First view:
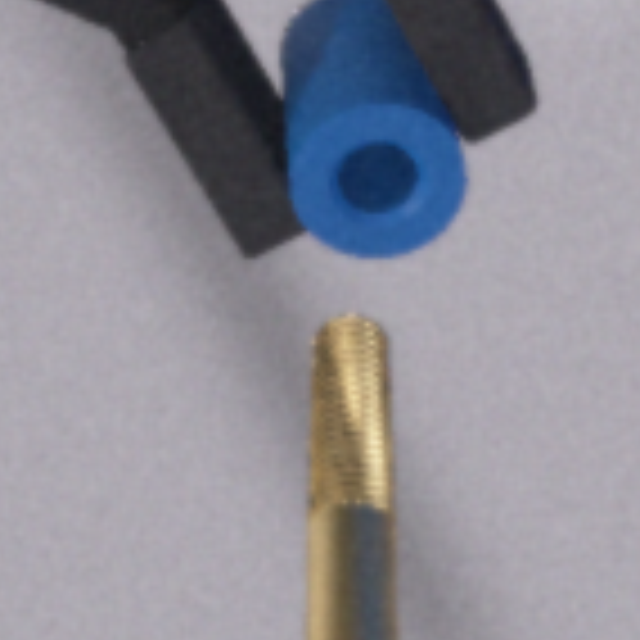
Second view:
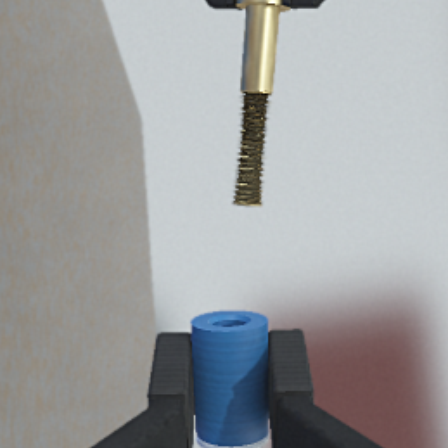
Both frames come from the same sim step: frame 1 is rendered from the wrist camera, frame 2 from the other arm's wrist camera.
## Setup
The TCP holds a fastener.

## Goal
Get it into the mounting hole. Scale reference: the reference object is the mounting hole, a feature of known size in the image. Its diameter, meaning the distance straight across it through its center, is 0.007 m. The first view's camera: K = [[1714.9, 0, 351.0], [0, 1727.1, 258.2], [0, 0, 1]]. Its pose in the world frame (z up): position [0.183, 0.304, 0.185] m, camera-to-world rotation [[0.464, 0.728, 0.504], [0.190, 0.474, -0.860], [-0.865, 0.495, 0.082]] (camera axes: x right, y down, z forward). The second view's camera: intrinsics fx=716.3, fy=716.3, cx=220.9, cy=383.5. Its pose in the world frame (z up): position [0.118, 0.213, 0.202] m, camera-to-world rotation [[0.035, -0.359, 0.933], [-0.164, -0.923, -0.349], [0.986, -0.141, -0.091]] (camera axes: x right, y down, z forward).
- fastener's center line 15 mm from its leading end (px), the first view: [351, 485]
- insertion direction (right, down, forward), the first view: [-0.07, -0.54, 0.84]
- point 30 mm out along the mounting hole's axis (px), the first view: [415, 395]
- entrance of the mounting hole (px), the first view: [379, 183]
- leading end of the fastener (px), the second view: [247, 205]
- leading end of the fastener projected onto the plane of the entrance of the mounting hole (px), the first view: [332, 193]
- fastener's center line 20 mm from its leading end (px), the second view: [256, 88]
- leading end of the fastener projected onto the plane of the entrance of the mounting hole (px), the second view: [249, 321]
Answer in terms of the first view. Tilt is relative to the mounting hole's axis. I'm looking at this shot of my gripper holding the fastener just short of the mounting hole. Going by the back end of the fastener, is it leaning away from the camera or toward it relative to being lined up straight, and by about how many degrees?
Away from the camera, 4°
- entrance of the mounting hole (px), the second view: [229, 320]
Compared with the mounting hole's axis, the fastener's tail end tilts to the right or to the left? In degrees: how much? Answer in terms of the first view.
left, 5°
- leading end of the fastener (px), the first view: [351, 343]
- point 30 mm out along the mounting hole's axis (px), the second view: [225, 161]
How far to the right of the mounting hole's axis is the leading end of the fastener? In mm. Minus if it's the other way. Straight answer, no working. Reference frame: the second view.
+3.9
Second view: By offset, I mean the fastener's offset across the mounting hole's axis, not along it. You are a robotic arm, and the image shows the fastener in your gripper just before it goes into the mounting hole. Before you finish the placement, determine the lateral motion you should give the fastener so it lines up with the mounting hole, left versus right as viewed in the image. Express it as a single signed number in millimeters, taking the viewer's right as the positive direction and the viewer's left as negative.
-3.9 mm
